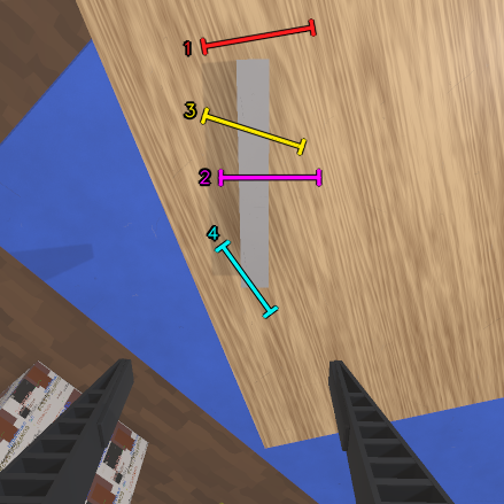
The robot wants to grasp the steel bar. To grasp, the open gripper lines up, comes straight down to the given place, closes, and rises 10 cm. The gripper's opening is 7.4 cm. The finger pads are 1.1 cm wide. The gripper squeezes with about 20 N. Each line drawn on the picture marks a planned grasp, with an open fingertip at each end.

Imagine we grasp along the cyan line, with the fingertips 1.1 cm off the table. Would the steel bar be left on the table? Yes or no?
Yes
